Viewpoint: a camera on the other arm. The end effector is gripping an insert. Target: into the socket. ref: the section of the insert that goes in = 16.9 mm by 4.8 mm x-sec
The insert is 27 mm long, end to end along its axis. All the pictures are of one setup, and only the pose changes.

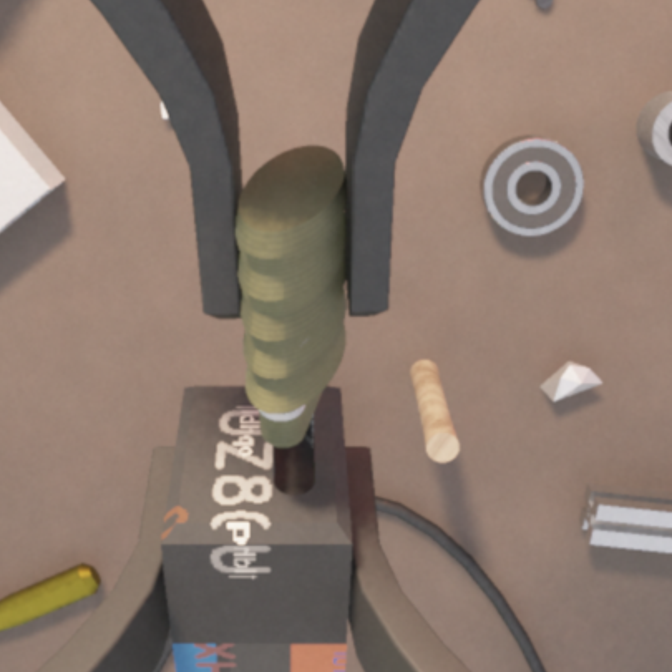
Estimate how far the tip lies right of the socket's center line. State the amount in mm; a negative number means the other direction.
0.5
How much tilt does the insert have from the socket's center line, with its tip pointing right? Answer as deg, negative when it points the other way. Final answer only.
1
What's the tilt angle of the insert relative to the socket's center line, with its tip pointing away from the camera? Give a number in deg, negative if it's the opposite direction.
0
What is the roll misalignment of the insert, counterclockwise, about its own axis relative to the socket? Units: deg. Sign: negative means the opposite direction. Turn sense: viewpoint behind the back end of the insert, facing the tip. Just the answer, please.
-17
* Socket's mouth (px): [293, 445]
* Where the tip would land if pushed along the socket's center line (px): [297, 473]
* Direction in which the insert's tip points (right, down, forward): [0.02, 0.82, 0.57]

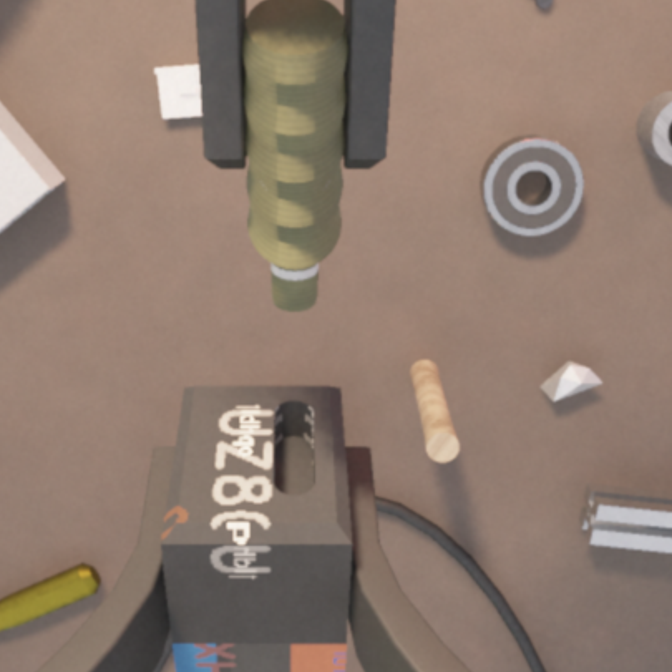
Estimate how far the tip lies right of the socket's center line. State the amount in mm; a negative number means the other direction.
0.0
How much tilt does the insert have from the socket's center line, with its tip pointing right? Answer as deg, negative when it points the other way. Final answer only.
0
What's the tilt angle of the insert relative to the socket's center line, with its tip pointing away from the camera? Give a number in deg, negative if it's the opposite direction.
0
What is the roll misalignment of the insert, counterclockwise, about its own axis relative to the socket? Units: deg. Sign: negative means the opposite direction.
0
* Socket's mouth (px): [293, 445]
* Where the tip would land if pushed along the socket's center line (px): [293, 445]
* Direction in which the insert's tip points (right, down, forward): [0.00, 0.83, 0.56]

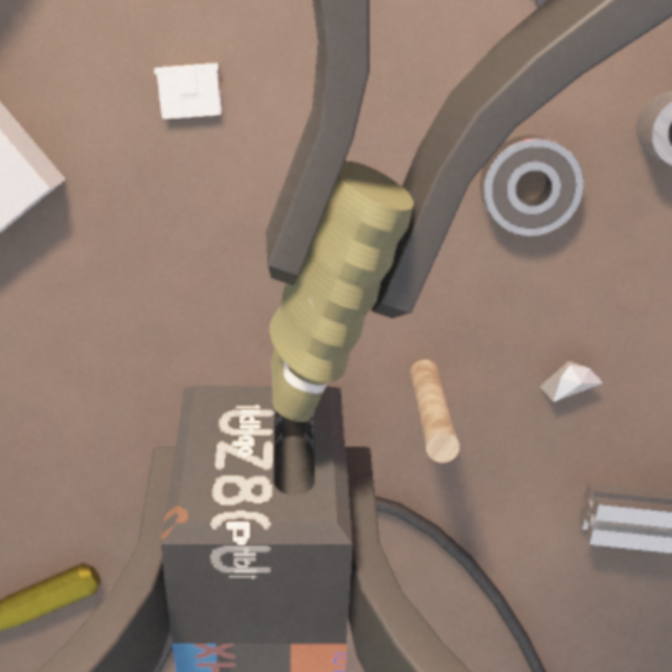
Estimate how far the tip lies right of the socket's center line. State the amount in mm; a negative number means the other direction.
-0.5
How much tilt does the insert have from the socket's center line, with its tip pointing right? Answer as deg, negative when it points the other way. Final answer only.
-20
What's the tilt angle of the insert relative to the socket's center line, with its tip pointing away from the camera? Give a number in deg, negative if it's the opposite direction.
-13
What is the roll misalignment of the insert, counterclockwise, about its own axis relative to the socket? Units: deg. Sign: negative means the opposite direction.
0
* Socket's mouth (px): [293, 445]
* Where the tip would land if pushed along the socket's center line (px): [289, 434]
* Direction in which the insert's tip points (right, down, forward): [-0.35, 0.88, 0.34]

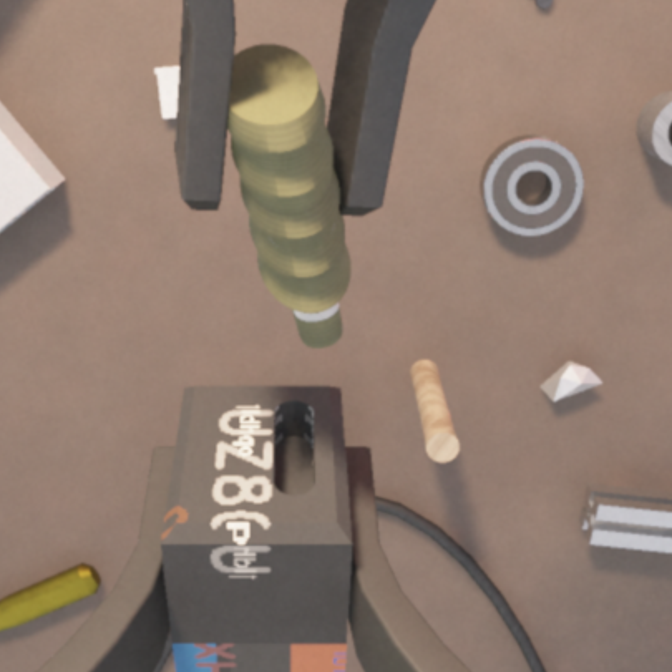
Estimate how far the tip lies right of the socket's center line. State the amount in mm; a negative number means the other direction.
2.0
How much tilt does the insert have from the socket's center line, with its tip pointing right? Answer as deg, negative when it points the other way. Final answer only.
10
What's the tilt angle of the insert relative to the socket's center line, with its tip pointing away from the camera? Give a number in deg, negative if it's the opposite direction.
4
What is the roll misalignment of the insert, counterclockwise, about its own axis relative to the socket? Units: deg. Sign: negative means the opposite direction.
9
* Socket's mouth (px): [293, 445]
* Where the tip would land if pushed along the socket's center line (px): [309, 441]
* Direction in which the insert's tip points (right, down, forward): [0.17, 0.77, 0.61]

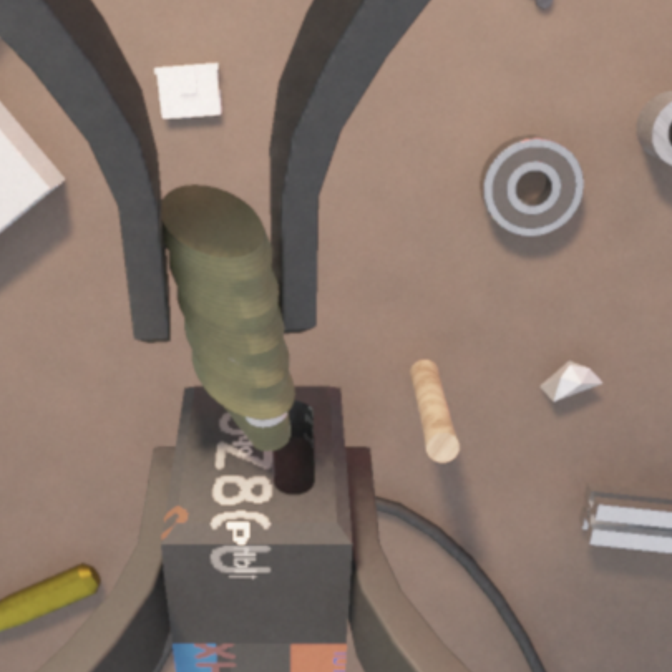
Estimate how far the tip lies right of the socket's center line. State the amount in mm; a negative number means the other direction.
-5.5
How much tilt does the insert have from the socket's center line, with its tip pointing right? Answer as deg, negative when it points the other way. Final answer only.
7
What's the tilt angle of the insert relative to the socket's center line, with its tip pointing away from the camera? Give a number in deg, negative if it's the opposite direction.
0
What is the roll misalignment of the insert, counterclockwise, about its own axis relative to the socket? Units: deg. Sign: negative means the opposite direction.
28
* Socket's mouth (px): [293, 445]
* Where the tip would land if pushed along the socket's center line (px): [250, 441]
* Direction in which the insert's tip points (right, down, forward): [0.13, 0.81, 0.57]

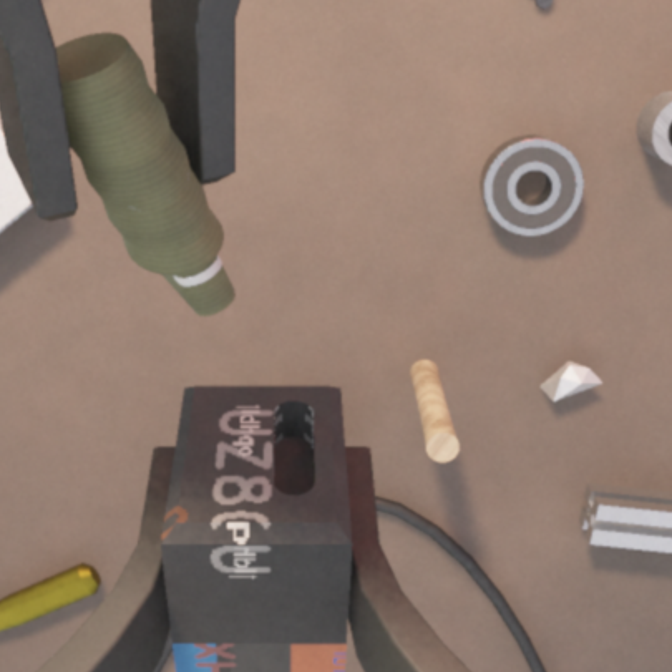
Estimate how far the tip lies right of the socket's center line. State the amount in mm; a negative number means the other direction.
-10.7
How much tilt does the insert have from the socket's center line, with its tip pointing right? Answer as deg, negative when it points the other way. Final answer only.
21
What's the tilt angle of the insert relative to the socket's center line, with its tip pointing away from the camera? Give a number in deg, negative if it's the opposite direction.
-3
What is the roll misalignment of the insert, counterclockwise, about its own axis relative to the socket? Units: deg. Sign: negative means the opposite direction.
26
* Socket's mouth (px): [293, 445]
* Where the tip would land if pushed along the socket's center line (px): [208, 447]
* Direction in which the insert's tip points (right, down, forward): [0.36, 0.78, 0.51]

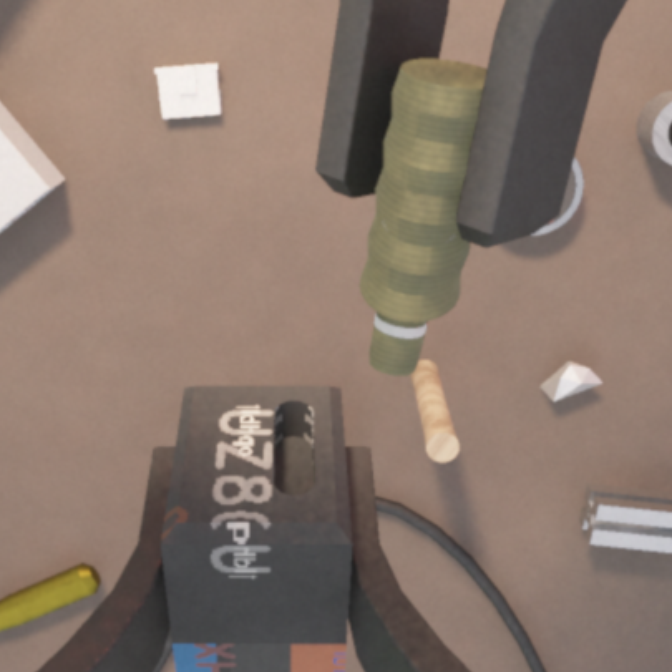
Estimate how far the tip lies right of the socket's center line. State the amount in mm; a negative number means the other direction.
11.4
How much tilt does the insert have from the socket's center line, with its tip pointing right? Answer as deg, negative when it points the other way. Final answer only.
-7
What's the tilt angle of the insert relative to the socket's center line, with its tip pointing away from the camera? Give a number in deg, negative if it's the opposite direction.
-12
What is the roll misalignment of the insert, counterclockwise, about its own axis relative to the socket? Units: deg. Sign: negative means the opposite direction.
-14
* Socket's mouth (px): [293, 445]
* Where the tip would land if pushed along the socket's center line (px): [385, 502]
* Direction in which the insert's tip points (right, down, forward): [-0.13, 0.91, 0.38]

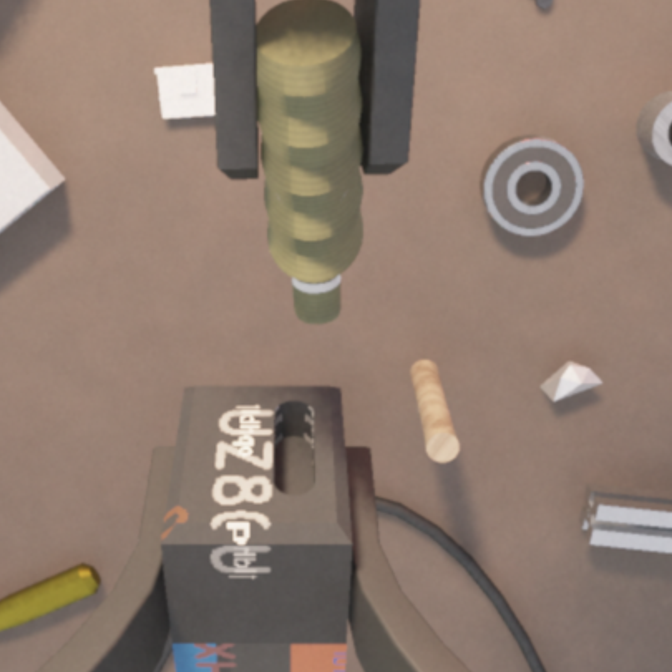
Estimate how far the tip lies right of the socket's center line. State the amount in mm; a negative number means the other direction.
2.6
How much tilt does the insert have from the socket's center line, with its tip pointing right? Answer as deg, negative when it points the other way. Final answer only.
3
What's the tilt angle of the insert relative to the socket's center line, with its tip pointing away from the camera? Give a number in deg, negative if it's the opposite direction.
1
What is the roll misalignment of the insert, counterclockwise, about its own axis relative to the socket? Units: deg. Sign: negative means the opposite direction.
-1
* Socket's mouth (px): [293, 445]
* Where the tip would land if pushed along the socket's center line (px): [314, 458]
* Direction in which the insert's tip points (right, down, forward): [0.06, 0.81, 0.58]
